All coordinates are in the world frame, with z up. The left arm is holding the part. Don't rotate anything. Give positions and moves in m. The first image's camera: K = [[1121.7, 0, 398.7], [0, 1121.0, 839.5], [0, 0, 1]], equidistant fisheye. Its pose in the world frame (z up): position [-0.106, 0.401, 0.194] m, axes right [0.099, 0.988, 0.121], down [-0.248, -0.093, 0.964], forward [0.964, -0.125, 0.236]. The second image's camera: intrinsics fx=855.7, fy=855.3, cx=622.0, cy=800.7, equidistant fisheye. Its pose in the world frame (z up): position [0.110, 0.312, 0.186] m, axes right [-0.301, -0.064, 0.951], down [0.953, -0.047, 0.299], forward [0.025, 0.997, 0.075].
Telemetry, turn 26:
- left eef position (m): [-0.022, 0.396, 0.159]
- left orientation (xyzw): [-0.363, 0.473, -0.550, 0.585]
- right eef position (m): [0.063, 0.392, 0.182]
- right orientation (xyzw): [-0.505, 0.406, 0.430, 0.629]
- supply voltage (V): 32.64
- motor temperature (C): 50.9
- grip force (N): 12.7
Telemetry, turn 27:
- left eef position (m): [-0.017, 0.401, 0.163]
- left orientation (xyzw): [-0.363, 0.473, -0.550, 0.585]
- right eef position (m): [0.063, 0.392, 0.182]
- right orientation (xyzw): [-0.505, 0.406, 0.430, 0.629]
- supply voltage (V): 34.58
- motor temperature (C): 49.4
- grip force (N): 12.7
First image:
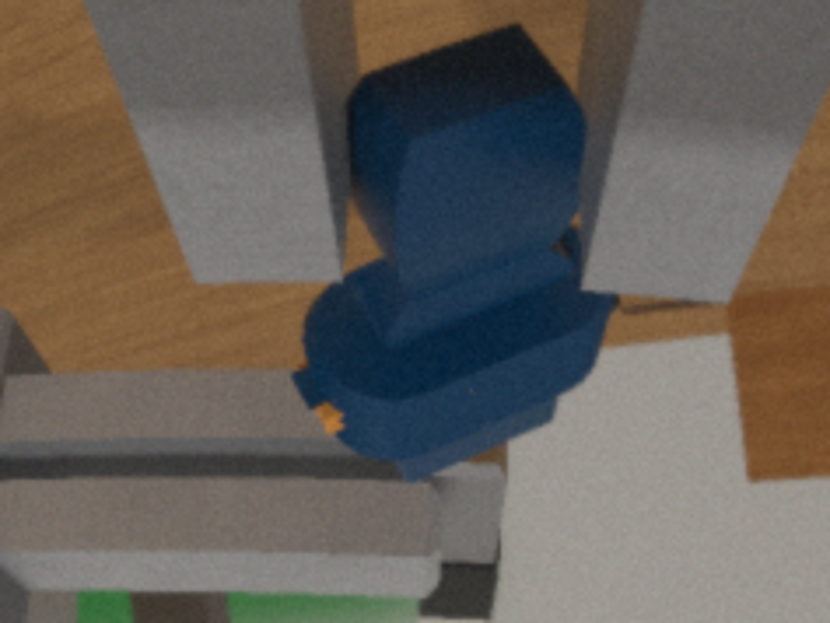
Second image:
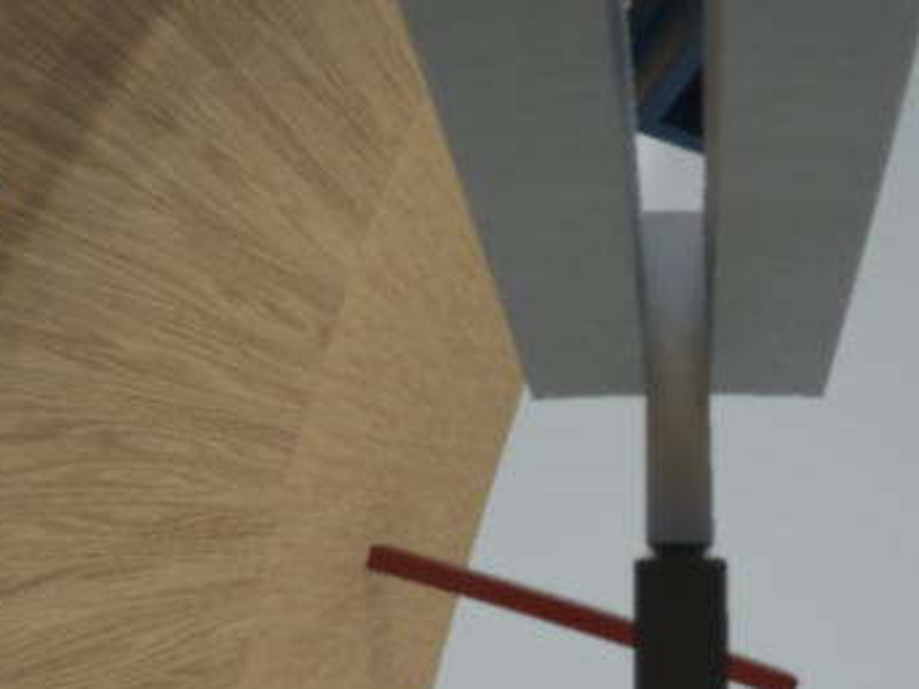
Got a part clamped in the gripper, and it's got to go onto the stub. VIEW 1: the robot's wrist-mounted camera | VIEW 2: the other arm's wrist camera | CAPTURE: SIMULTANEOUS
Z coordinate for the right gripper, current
0.182
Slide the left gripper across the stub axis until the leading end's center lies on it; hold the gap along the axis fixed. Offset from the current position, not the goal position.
[0.001, 0.002, -0.004]
